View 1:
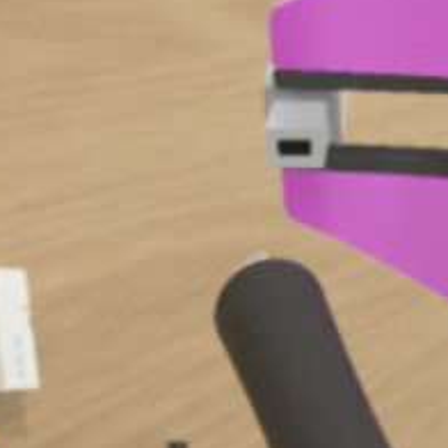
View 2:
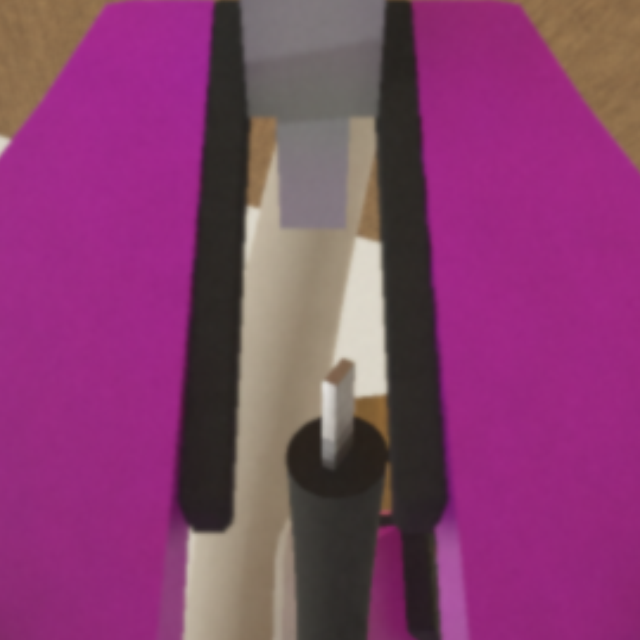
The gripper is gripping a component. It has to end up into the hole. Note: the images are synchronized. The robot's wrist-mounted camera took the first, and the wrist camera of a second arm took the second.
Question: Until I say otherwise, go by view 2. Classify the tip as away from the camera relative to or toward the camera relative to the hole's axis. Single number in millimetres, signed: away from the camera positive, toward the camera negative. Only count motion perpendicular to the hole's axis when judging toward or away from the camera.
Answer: 2.1
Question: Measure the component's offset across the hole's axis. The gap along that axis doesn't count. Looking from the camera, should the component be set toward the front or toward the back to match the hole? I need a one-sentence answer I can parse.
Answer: It should be set toward the front.
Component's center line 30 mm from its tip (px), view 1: x=316, y=420
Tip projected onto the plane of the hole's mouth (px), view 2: x=347, y=167
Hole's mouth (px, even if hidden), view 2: x=312, y=189
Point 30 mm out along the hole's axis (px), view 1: x=268, y=249
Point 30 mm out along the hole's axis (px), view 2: x=312, y=402
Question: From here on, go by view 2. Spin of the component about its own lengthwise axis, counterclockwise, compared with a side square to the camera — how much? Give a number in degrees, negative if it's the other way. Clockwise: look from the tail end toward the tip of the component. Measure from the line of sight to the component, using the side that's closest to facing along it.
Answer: 27.8
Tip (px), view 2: x=339, y=371
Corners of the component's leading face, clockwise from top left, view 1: x=231, y=271, x=261, y=249, x=270, y=261, x=240, y=283
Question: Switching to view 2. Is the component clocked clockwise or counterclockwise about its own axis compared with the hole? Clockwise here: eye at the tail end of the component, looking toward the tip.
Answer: Counterclockwise
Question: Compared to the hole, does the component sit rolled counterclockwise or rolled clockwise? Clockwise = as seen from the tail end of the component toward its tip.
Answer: Counterclockwise
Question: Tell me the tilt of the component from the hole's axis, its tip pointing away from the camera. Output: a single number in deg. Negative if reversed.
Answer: 16.2
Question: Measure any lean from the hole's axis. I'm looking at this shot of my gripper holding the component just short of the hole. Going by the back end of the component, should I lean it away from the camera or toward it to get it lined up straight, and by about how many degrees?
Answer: Away from the camera, 16.2°
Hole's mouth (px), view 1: x=294, y=147
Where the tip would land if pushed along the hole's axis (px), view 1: x=278, y=169
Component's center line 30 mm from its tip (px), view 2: x=333, y=585
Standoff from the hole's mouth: 28.2 mm
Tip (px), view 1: x=251, y=266
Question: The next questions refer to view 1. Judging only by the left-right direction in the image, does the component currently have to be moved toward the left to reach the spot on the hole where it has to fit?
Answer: No
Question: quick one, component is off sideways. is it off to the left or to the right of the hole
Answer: to the left
